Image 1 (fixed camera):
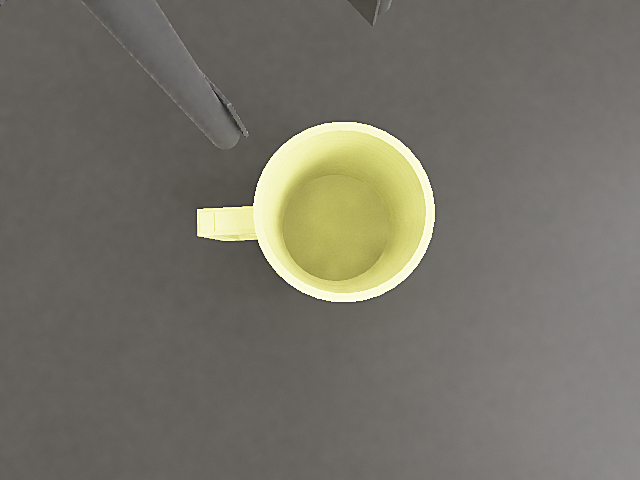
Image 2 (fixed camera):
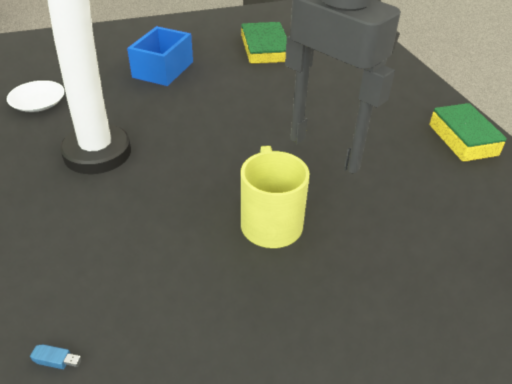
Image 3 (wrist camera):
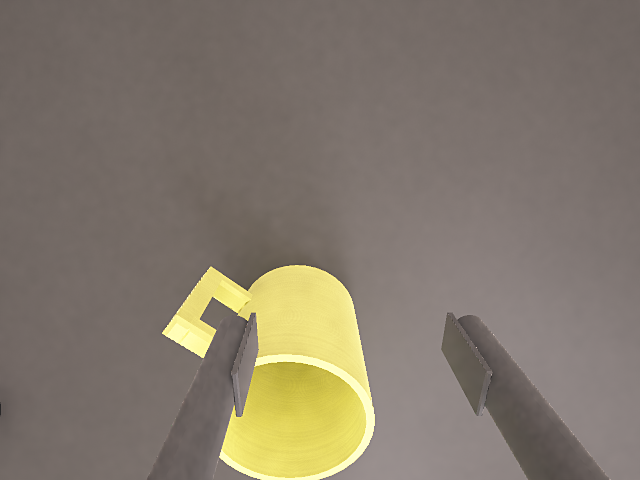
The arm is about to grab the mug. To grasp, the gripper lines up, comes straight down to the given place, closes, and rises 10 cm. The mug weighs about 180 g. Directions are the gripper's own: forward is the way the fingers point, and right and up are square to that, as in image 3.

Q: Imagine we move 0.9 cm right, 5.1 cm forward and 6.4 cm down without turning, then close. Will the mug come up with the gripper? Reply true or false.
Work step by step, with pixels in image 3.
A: Open fingertips: (295, 371) and (410, 371)
Their height above the table: 3.8 cm
Way in: clear.
The fingers overlap it by 4.3 cm from their tips.
Width at the pads: 0.8 cm
Once gripped, the pads press on it about 5° from head-on.
Weight: about 180 g
Center of mass: (286, 345), 4.0 cm horizontally from the middle of where it's gripped
The pads can hold that.
Answer: true
